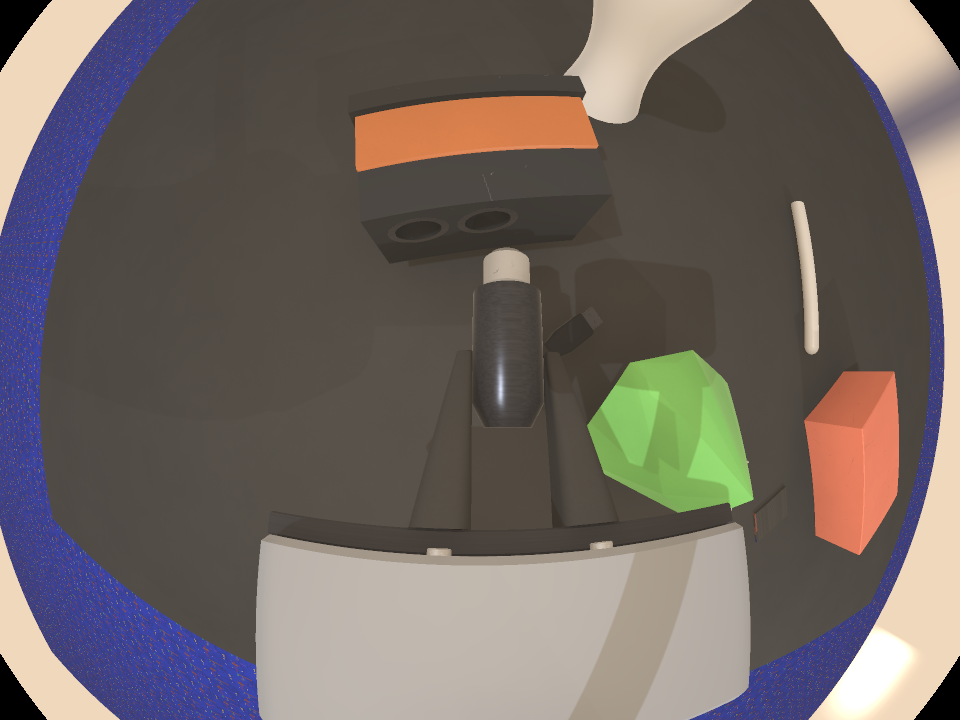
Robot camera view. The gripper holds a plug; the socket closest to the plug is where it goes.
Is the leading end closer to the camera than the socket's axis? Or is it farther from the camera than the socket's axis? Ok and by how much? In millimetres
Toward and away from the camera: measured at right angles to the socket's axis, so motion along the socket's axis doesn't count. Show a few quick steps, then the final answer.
Leading end at (506, 255), socket at (487, 221)
Gap along the axis ≈ 11.1 mm
Pushed straight in, it lands at (500, 224)
Its miss has a component of 5.6 px farther from the camera
Scale that way ≈ 1.14 px/mm
Offset = 5.6 / 1.14 = 4.9 mm
So: 4.9 mm farther

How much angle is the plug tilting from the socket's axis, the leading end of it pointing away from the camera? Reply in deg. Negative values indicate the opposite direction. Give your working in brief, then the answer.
If it were straight, the plug would be seen about 73° from end-on
It's seen about 61° from end-on
Its rear end leans 73 - 61 = 12° closer to the camera, so its leading end points farther from the camera
So: 12

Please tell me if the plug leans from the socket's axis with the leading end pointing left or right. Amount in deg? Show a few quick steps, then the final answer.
Leading end at (506, 255)
50 mm back along its center line: (507, 411)
If it were straight, that would be at (531, 408)
The difference has a component of 23.3 px left
At about 3.3 px/mm, that's 23.3 / 3.3 = 7.1 mm
Its rear end leans asin(7.1 / 50) = 8° that way, so its leading end points right
So: 8° right
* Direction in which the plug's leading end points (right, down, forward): [0.01, -0.98, 0.20]
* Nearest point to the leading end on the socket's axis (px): (493, 253)
